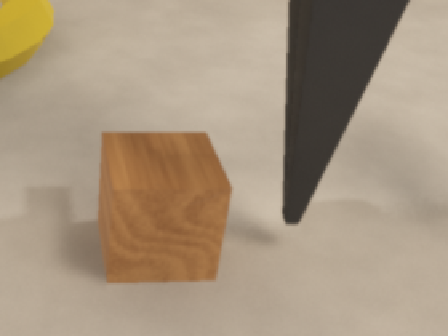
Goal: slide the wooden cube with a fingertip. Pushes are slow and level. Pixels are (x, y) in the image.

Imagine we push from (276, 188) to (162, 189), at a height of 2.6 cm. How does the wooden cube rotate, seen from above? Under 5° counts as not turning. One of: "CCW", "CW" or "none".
CW
